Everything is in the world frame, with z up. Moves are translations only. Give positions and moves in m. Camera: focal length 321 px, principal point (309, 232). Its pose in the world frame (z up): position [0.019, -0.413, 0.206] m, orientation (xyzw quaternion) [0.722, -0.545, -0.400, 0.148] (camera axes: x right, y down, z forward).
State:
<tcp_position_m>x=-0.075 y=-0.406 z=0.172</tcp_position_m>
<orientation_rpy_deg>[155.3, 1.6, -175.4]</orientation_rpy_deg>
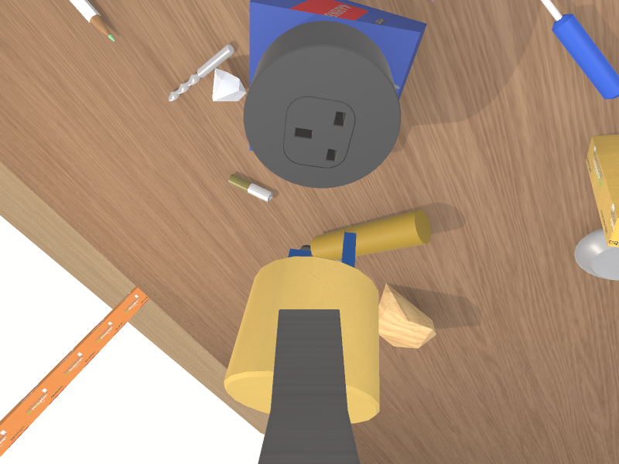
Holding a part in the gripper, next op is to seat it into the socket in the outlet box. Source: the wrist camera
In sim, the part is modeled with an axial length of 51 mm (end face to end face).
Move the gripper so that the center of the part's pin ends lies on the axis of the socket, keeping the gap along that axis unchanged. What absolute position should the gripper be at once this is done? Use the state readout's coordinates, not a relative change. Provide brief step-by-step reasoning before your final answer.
Now at x=-0.075 y=-0.406 z=0.172
Move by x=0.001 y=0.003 z=0.001
x: -0.075 + 0.001 = -0.074
y: -0.406 + 0.003 = -0.403
z: 0.172 + 0.001 = 0.173
=> x=-0.074 y=-0.403 z=0.173
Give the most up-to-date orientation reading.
[155.3, 1.6, -175.4]
